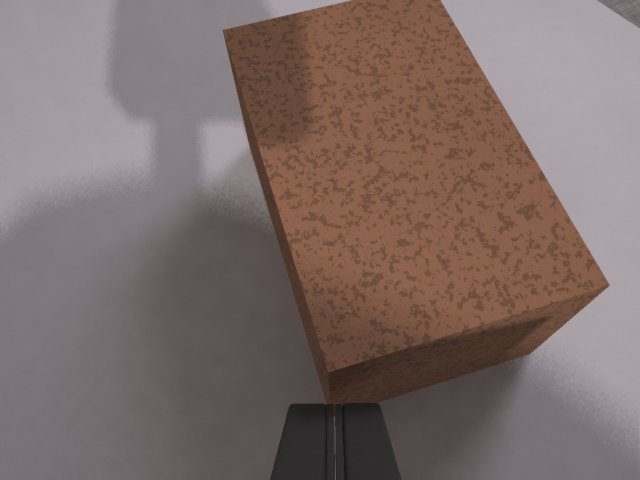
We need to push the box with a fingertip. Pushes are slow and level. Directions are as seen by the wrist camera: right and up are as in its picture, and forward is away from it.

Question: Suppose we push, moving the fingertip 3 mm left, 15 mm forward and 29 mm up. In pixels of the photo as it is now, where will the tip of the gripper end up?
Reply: [319, 284]

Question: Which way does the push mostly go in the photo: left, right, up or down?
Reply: up

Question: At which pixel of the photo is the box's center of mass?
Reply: [380, 196]

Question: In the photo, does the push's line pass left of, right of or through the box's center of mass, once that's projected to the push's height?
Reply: Left of it

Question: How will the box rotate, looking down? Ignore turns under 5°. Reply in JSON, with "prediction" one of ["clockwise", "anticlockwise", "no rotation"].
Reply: {"prediction": "clockwise"}

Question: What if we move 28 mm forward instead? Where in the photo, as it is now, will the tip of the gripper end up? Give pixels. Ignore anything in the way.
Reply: [331, 387]

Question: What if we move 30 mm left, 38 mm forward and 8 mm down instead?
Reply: [227, 406]

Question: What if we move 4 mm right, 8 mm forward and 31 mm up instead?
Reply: [352, 280]

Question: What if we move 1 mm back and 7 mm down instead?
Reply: [334, 457]
